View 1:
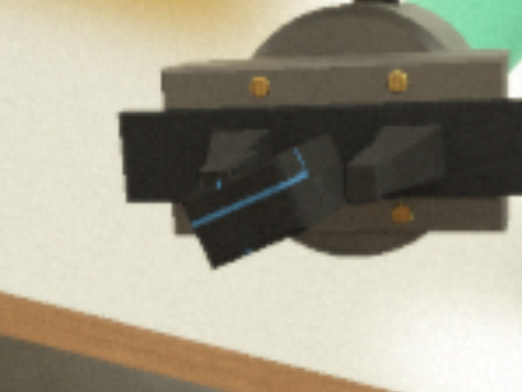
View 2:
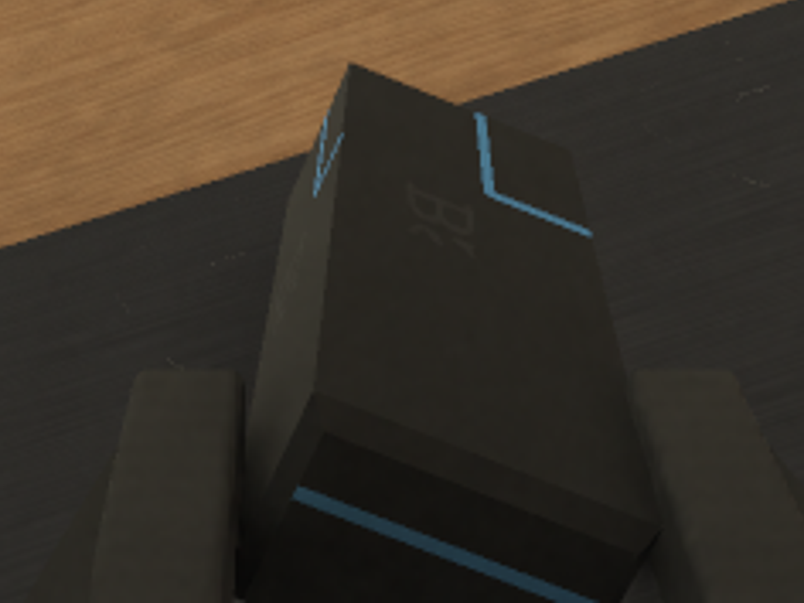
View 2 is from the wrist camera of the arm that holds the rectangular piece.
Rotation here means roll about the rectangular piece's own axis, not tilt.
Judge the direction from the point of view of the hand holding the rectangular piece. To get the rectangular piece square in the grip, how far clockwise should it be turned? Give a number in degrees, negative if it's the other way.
-22
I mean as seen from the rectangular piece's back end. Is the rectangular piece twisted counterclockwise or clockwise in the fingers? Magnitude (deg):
clockwise, 22°
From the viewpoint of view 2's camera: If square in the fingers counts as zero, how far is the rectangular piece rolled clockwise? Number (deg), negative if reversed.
22
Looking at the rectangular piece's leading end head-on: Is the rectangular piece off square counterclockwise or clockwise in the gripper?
counterclockwise
